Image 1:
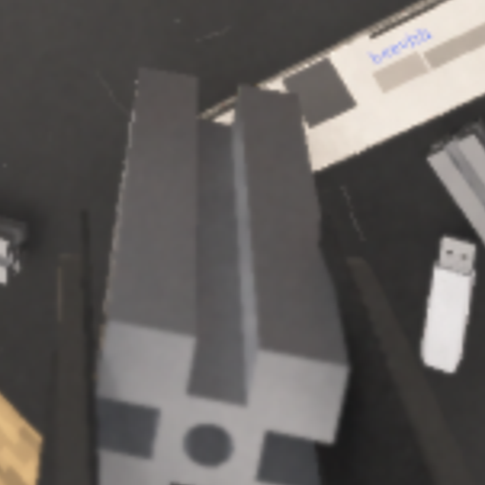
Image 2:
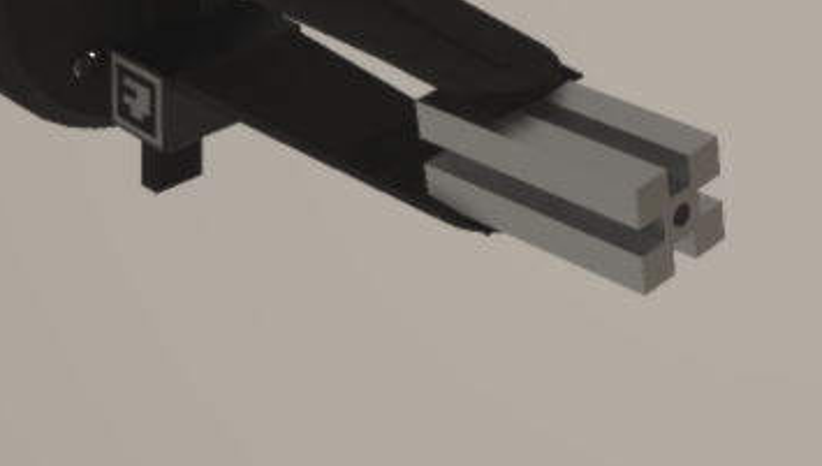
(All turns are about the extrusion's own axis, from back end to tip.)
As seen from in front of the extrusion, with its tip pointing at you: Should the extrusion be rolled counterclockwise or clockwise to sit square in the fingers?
Clockwise
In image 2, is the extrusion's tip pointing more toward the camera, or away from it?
Toward
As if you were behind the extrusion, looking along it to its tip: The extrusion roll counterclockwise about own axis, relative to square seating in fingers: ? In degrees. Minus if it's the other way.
-7
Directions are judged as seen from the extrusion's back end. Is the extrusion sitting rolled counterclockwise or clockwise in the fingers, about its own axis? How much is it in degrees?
Clockwise, 7 degrees
